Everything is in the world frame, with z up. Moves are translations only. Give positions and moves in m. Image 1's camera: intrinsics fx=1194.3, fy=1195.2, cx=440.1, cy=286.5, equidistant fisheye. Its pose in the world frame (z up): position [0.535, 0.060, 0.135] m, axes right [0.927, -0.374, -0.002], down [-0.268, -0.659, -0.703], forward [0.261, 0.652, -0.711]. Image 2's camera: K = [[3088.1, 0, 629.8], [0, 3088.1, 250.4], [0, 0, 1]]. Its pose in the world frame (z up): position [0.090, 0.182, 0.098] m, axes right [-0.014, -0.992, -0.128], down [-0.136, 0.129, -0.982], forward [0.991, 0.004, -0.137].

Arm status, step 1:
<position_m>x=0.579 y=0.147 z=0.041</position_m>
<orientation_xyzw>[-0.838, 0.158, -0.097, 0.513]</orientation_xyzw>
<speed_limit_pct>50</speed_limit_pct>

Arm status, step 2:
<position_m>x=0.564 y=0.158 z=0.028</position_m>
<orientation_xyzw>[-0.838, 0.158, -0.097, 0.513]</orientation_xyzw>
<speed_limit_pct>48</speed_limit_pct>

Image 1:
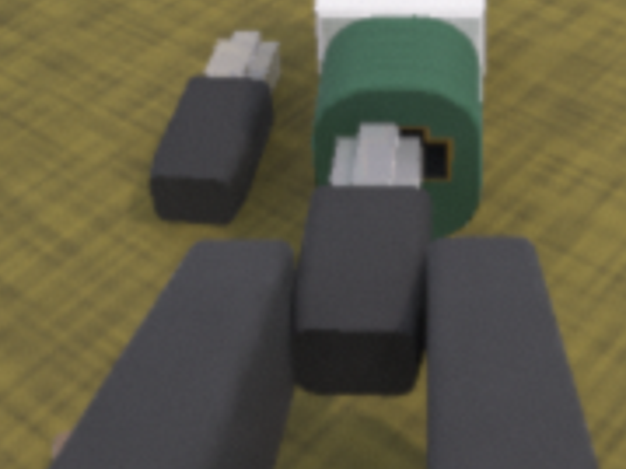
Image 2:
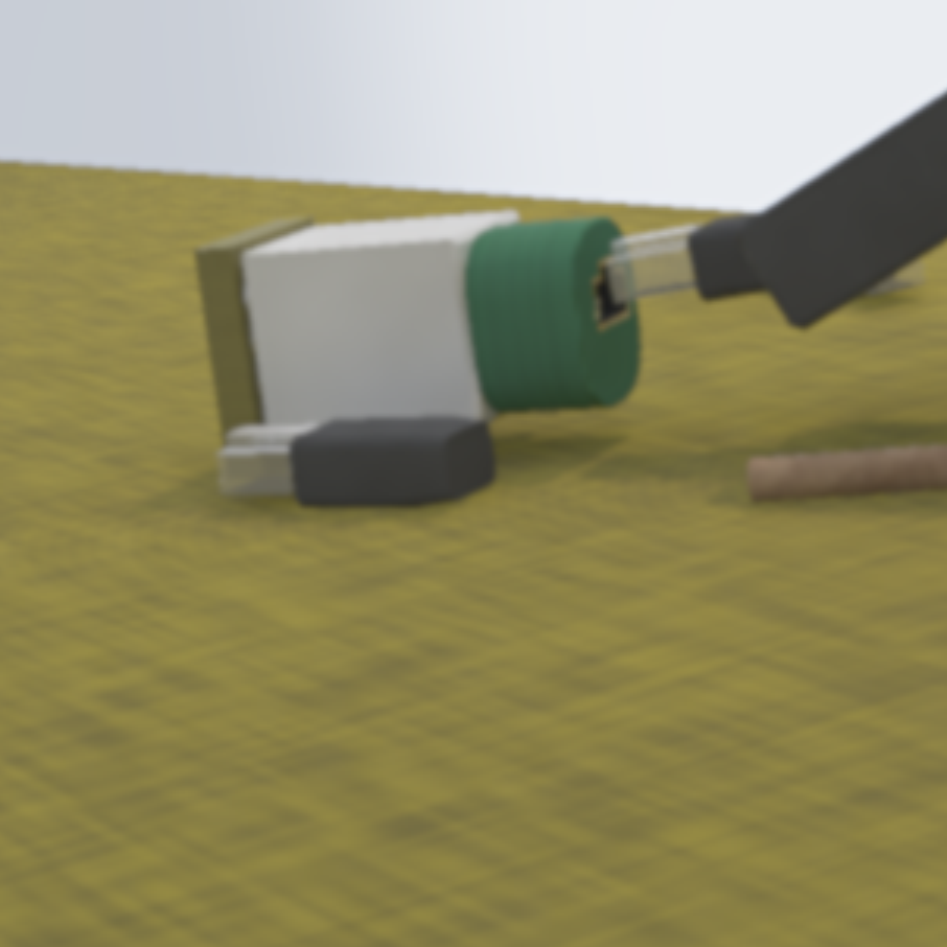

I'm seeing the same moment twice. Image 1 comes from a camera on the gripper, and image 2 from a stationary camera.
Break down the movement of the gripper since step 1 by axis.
x=-0.015 y=0.011 z=-0.013

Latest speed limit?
48%
